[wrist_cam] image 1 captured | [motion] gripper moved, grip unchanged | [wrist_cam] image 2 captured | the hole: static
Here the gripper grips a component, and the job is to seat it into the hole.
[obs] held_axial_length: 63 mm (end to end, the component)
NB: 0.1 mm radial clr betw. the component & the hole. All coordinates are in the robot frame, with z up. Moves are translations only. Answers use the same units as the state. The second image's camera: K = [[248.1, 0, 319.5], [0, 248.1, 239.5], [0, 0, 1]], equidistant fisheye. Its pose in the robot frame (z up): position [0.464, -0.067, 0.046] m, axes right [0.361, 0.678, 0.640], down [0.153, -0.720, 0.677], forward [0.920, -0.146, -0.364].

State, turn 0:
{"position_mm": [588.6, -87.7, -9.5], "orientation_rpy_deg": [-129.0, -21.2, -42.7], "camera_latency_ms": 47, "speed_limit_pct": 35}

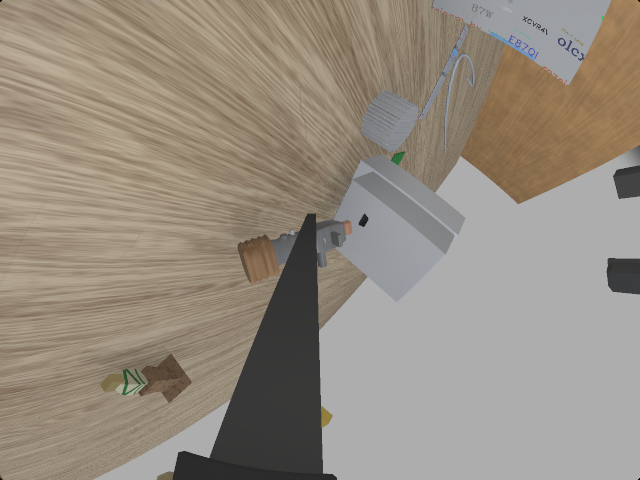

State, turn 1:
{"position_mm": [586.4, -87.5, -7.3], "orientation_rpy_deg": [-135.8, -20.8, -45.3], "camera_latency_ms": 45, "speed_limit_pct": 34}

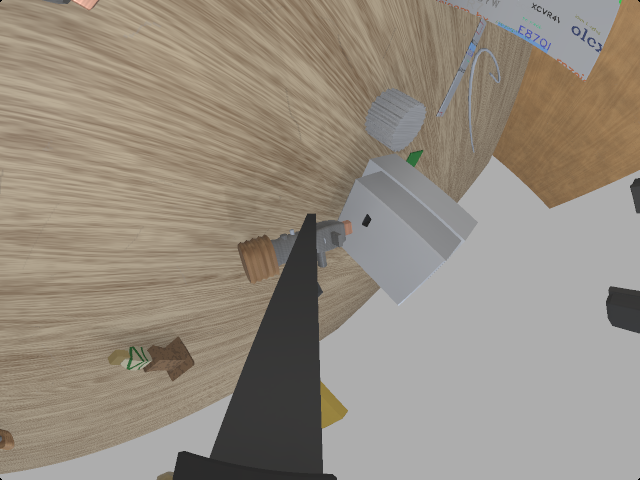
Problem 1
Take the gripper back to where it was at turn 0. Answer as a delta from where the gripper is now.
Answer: [2.2, -0.2, -2.2]
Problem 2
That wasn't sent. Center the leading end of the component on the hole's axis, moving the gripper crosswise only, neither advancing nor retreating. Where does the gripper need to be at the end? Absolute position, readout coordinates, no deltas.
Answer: [587.6, -88.8, -6.5]
